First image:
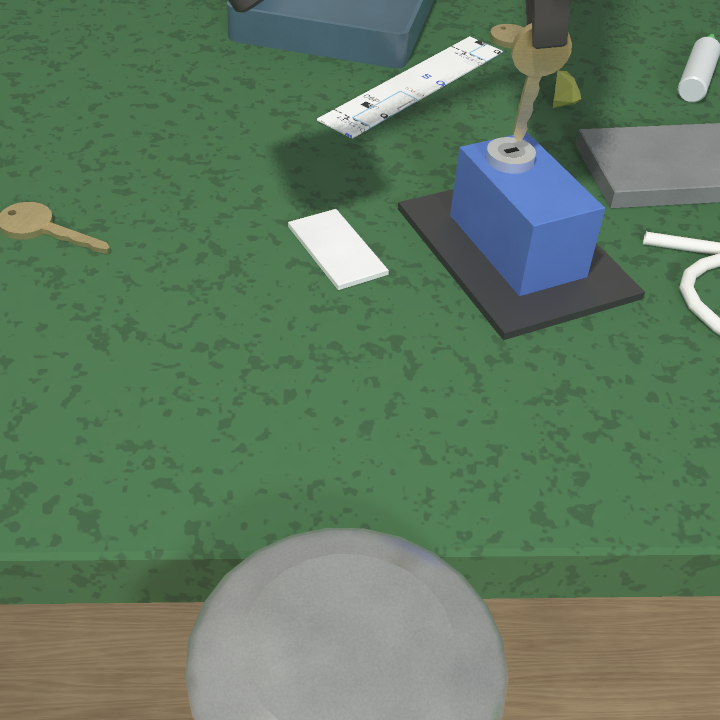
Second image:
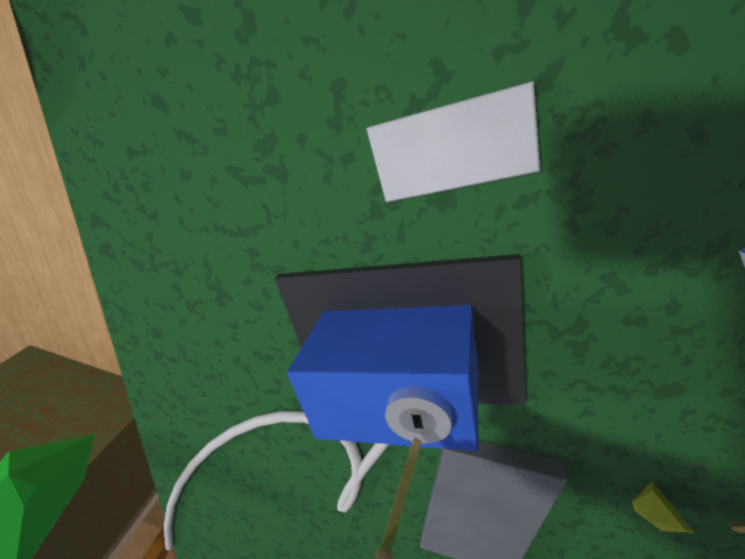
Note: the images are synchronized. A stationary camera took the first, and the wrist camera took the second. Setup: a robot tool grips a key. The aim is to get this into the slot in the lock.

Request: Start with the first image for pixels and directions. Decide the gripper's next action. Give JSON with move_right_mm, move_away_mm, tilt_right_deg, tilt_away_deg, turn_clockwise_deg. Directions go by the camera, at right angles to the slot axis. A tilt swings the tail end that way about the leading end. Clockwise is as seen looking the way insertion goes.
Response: {"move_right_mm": -2.2, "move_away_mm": -1.8, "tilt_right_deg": -3, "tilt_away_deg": 5, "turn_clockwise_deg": -21}
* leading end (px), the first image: (518, 139)
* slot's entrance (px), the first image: (511, 150)
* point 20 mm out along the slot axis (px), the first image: (518, 110)
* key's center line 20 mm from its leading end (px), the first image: (528, 101)
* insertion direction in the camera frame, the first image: [-0.05, 0.72, 0.69]
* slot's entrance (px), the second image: (417, 421)
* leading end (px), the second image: (417, 440)
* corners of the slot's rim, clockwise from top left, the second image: (411, 414), (420, 414), (423, 428), (414, 428)
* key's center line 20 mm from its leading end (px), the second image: (399, 501)
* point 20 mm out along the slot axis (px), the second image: (407, 480)
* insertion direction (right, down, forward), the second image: [0.24, -0.50, 0.83]
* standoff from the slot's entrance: 5 mm
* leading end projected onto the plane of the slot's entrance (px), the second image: (419, 427)
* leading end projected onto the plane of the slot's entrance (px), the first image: (516, 148)

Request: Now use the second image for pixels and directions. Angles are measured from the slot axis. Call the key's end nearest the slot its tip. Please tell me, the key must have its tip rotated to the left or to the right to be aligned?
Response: To the left.

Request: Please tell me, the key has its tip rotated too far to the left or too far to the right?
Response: Too far to the right.

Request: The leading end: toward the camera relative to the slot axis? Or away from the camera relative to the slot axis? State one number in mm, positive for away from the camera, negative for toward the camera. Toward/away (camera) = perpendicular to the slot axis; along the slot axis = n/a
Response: 3

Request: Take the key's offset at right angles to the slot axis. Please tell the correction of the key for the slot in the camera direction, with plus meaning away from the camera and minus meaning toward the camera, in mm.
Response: -3 mm
